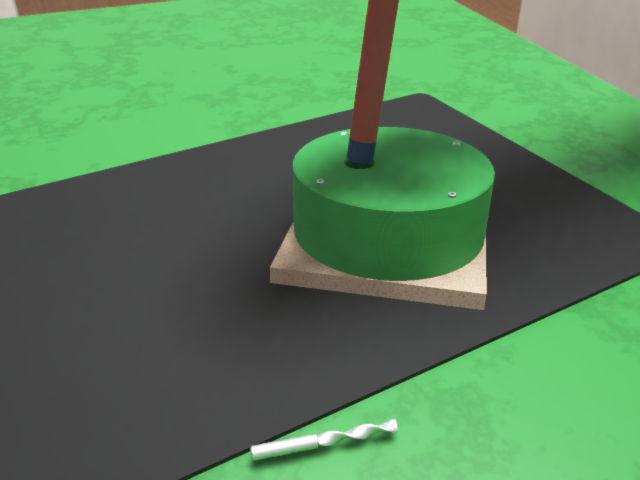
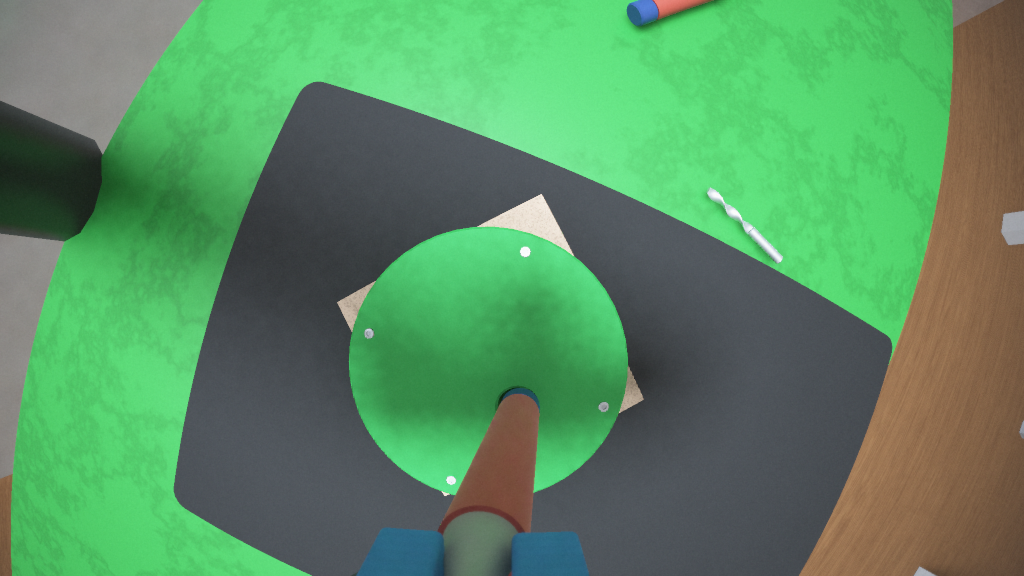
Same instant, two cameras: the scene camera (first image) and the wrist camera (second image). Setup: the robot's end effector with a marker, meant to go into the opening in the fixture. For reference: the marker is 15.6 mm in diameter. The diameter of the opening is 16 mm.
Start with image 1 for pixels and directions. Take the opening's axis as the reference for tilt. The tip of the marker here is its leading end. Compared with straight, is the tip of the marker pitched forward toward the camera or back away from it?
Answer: The tip is pitched forward toward the camera.

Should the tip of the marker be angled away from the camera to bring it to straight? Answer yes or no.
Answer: yes

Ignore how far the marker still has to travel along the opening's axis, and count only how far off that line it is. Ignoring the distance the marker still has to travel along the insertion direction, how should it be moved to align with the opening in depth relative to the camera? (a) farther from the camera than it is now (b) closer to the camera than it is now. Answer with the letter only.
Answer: a

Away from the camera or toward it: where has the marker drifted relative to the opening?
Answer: Toward it

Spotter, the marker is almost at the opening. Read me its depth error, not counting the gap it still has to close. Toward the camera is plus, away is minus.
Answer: +1.6 mm

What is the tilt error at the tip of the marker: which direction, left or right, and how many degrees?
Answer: Left, 6°
